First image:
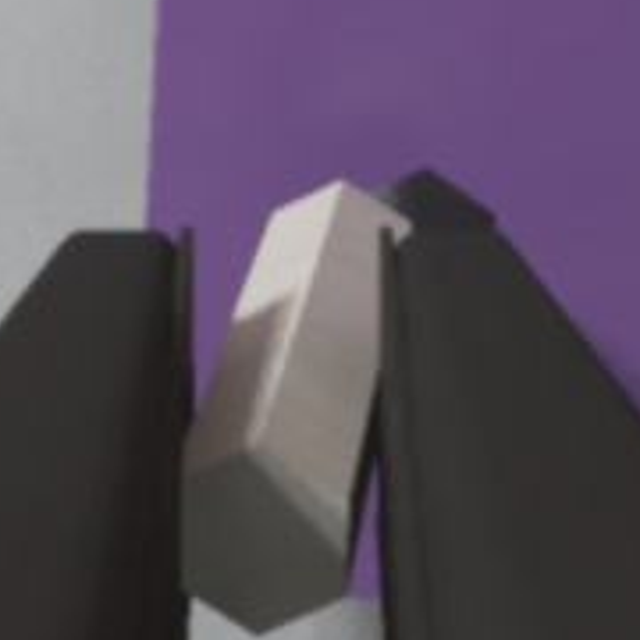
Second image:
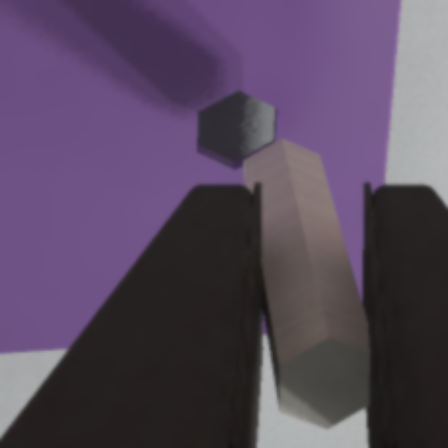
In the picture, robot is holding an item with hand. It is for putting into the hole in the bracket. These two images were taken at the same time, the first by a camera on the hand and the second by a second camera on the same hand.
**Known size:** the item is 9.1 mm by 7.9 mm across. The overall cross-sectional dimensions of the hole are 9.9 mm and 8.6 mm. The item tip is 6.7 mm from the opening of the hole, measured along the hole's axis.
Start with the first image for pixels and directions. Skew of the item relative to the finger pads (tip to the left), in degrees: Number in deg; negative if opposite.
-8
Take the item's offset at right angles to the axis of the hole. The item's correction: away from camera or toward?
Away from the camera.
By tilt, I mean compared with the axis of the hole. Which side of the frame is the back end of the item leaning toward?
Right
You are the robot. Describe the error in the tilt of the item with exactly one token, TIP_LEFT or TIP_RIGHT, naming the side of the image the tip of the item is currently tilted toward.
TIP_LEFT
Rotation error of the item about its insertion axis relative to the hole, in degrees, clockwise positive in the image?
-3
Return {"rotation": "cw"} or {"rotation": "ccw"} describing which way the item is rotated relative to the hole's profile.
{"rotation": "ccw"}
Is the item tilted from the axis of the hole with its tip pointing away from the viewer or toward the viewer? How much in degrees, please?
toward, 1°
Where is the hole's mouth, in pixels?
(422, 245)
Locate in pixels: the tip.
(341, 255)
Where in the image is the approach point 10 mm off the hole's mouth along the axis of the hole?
(402, 316)
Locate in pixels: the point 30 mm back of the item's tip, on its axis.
(258, 540)
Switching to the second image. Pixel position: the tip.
(281, 176)
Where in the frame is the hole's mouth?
(237, 130)
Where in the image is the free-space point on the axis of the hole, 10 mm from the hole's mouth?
(248, 183)
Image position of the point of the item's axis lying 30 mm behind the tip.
(327, 383)
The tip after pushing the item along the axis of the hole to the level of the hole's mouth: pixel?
(272, 142)
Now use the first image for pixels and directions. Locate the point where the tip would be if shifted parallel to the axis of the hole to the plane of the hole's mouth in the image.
(357, 211)
